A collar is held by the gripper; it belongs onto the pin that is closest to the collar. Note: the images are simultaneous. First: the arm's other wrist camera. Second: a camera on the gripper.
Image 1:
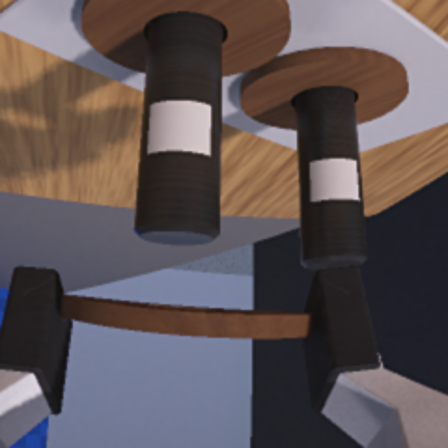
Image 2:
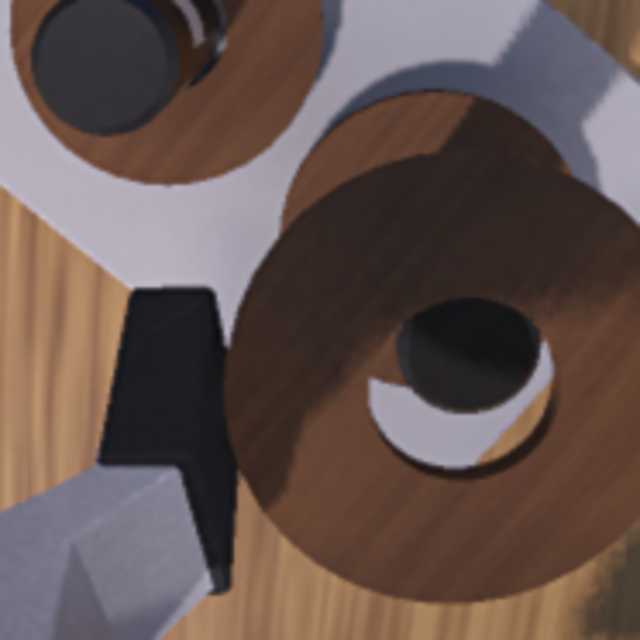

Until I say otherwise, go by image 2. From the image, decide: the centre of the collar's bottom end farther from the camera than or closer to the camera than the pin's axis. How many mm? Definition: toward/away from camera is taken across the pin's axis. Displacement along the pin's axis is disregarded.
2.9 mm closer
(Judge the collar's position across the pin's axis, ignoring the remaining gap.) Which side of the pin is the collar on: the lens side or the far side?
the lens side
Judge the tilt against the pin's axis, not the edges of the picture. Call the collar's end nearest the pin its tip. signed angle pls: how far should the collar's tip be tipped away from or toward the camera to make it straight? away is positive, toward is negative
-5°
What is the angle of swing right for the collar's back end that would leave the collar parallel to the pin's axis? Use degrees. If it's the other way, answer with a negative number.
-4
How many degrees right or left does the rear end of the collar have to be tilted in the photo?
4° left.
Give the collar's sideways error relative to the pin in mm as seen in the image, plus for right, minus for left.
-2.1 mm
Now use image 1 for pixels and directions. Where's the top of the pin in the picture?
(176, 238)
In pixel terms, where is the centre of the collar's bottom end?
(187, 307)
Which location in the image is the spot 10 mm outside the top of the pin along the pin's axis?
(174, 286)
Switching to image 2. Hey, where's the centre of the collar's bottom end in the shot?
(460, 380)
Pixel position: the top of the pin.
(470, 352)
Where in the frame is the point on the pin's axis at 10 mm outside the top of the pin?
(481, 383)
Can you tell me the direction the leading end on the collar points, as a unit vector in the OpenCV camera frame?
[-0.10, 0.00, 0.99]
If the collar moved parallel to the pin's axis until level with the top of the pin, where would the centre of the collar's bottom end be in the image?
(447, 336)
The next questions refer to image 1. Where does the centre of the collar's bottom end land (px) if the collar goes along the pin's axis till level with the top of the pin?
(189, 241)
